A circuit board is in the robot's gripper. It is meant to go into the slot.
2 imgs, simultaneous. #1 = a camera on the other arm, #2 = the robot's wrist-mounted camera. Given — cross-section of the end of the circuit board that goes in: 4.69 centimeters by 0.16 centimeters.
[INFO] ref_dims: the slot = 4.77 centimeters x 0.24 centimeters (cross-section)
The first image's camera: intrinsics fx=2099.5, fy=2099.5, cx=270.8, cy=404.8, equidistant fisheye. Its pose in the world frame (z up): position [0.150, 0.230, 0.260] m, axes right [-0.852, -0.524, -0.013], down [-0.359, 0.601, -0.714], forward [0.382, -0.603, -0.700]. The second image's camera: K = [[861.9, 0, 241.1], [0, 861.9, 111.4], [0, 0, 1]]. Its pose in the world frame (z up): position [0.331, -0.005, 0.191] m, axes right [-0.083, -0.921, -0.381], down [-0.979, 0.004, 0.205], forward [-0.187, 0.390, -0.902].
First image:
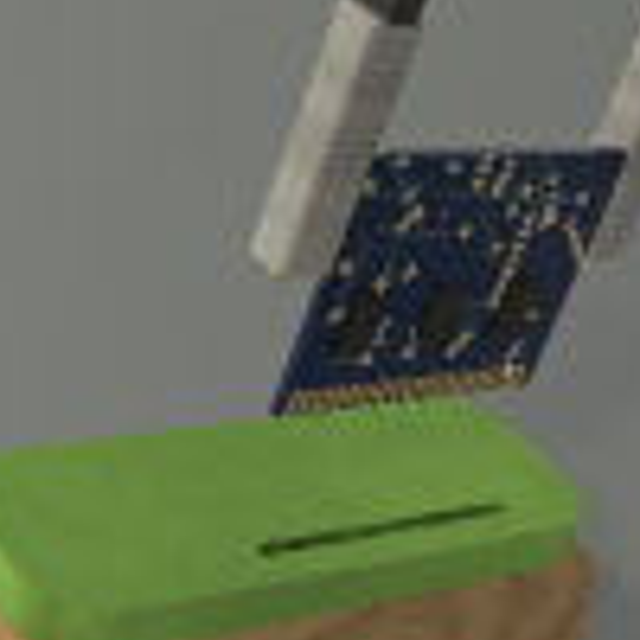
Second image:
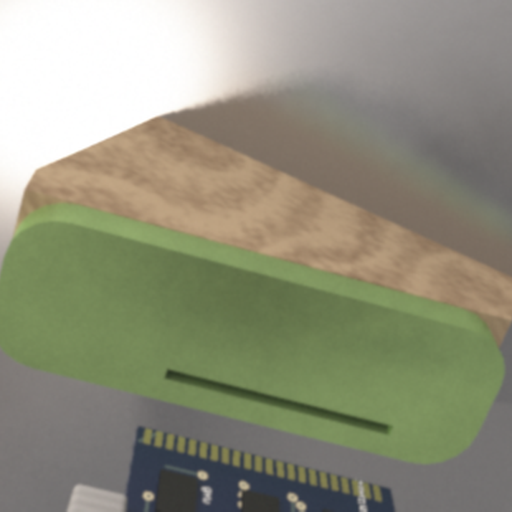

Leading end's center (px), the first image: [405, 398]
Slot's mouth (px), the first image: [390, 527]
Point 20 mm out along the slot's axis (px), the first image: [440, 409]
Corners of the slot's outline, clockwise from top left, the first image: [254, 545], [501, 501], [512, 510], [264, 556]
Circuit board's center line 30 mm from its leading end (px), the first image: [485, 205]
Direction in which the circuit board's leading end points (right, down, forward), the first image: [-0.31, 0.82, 0.49]
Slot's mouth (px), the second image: [280, 402]
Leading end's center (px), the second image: [264, 460]
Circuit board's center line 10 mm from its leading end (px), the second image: [265, 503]
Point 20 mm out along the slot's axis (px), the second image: [284, 476]
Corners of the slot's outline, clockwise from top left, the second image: [167, 368], [393, 426], [389, 435], [164, 378]
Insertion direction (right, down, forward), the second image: [0.00, -0.34, 0.94]
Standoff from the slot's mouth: 20.4 mm
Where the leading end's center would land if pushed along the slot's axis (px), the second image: [262, 386]
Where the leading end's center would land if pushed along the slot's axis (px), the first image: [353, 519]
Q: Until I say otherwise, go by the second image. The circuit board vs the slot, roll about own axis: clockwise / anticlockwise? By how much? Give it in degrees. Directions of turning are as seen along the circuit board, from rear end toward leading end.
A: 0°
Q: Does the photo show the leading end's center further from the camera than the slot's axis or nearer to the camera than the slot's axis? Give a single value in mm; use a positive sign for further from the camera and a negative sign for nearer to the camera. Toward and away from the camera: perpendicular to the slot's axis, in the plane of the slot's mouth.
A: -4.1
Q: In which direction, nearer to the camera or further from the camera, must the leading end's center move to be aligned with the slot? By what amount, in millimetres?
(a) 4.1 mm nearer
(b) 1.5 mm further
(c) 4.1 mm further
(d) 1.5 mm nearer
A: c
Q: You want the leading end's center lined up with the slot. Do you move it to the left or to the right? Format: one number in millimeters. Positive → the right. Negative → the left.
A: 3.4
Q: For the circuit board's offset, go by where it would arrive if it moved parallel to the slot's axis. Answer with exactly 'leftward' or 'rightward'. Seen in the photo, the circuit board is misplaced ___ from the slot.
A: leftward
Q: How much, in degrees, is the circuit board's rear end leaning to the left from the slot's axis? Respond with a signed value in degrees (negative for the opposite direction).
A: 0
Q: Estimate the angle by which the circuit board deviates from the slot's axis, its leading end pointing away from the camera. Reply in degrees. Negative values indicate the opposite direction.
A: 0
